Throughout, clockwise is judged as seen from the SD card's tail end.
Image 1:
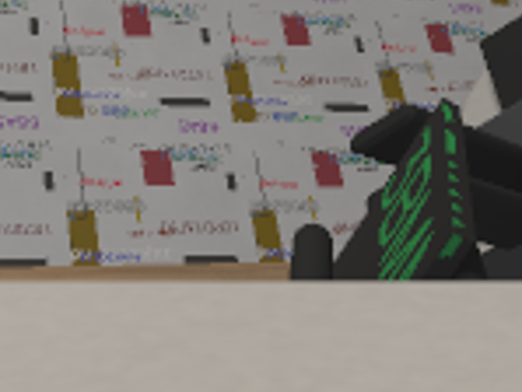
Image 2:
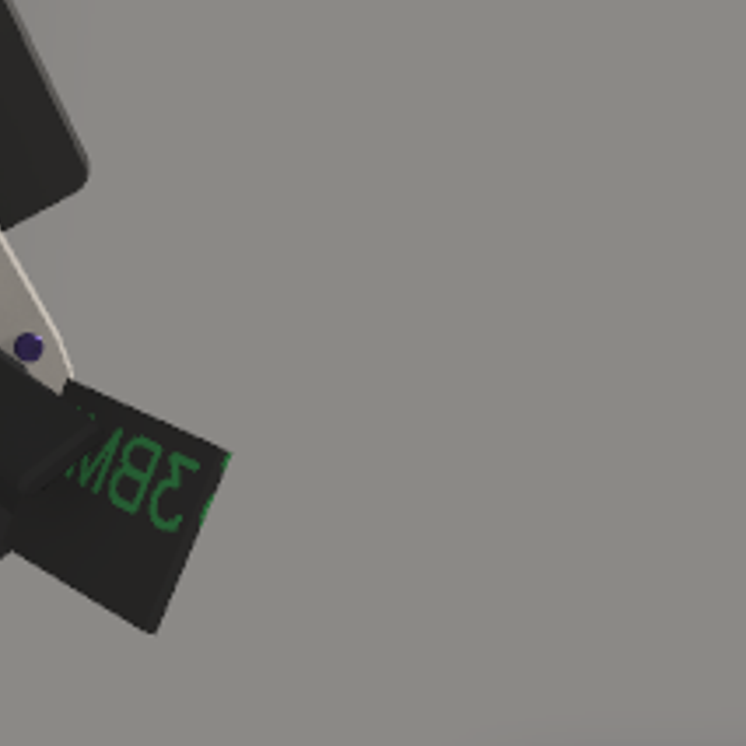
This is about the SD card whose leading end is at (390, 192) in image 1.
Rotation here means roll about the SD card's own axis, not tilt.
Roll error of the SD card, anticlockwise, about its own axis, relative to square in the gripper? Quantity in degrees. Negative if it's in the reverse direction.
-30
